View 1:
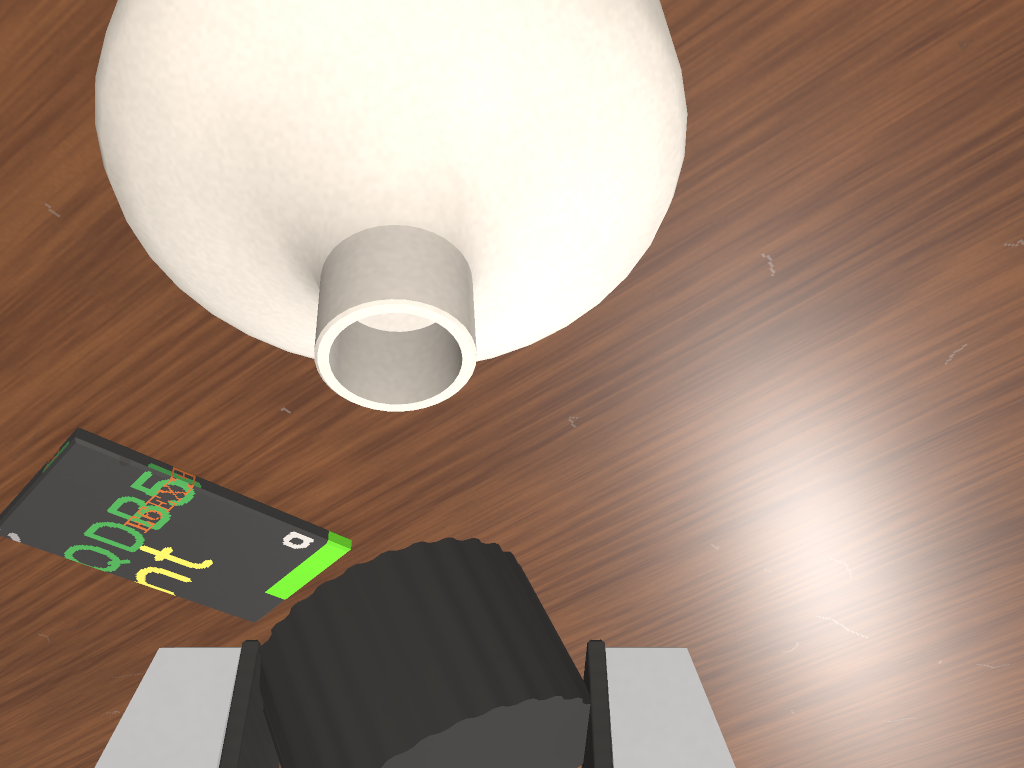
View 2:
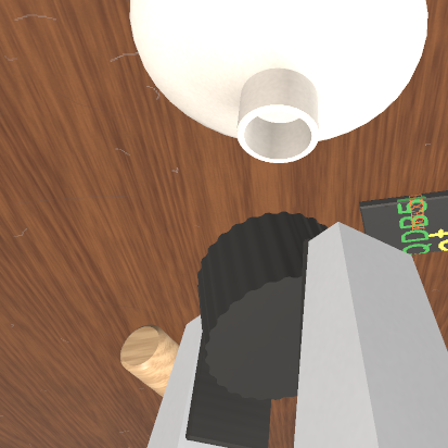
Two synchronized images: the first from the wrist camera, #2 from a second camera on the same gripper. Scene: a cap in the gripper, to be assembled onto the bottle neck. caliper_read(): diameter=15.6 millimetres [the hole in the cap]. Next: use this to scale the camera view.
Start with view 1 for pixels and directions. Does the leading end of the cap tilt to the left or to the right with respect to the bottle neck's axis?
left
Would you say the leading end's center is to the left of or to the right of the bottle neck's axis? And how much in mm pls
right, 0.1 mm
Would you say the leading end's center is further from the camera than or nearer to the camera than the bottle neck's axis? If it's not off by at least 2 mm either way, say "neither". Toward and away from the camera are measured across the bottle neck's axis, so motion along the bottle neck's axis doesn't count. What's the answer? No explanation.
neither
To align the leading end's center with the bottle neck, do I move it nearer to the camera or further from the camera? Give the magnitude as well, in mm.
further, 0.3 mm
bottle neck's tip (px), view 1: (396,360)
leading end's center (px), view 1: (394,631)
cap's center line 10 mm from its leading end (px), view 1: (448,757)
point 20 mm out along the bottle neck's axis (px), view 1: (393,553)
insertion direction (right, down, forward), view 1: [-0.06, -0.74, 0.67]
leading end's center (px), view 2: (271,272)
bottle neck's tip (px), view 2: (278,136)
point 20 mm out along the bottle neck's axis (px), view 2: (274,232)
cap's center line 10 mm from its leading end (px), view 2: (286,326)
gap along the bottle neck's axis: 26.7 mm
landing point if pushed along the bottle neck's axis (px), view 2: (277,135)
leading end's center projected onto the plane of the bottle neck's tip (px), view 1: (397,358)
